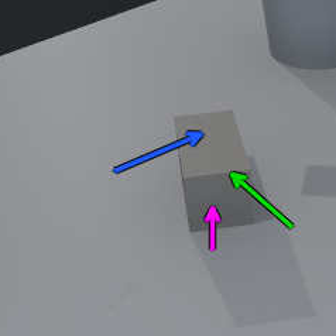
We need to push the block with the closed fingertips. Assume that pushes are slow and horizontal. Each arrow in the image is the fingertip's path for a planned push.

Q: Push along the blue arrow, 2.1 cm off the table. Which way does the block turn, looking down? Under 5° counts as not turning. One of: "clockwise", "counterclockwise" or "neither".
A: clockwise
